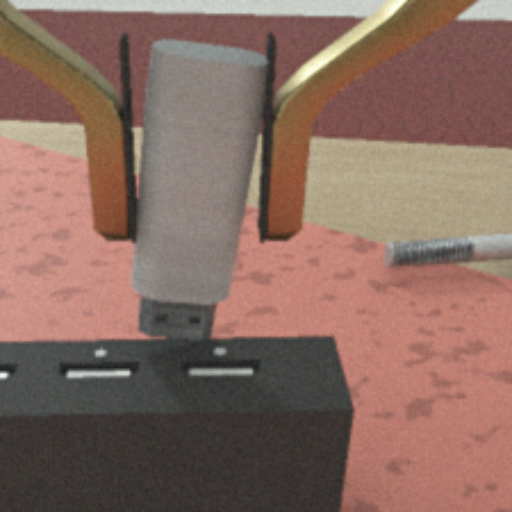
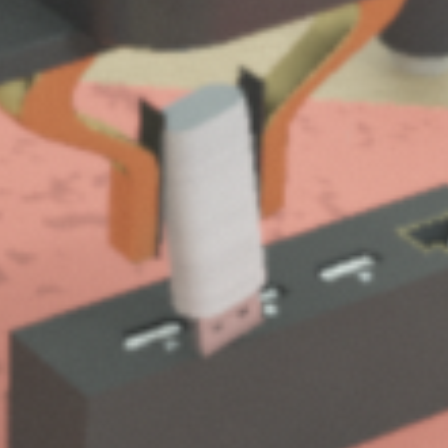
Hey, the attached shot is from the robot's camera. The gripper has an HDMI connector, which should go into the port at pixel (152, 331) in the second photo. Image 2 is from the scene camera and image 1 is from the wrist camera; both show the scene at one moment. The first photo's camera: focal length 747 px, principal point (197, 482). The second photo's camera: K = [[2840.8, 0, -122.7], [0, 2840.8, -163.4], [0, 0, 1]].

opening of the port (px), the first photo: (221, 367)
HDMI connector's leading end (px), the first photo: (174, 333)
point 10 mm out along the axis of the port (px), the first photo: (221, 317)
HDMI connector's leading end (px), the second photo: (224, 334)
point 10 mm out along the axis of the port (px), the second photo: (155, 283)
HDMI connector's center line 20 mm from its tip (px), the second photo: (213, 240)
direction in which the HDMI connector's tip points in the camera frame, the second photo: [0.15, 0.89, 0.43]
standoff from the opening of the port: 2 mm
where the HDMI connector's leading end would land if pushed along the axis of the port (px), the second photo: (223, 343)
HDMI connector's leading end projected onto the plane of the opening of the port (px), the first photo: (175, 341)
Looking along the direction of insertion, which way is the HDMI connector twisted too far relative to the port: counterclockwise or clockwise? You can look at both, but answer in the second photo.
counterclockwise
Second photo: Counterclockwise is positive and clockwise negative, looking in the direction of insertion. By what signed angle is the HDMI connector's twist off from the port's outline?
+5°
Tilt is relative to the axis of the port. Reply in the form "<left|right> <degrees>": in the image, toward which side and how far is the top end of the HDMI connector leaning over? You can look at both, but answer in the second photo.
left 8
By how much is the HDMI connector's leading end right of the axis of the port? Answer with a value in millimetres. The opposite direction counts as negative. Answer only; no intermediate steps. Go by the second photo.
13
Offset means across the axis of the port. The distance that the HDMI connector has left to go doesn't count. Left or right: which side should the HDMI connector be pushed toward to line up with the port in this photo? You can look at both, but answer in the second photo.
left
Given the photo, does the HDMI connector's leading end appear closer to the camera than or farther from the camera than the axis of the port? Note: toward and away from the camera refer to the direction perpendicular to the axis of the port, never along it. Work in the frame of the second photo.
closer
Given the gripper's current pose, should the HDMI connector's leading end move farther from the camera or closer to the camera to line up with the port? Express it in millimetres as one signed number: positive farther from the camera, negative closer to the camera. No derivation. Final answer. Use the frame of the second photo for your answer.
2
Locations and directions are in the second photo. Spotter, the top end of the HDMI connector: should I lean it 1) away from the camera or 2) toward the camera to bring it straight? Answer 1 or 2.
1
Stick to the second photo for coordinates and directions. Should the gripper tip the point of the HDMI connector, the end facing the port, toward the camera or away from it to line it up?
Toward the camera
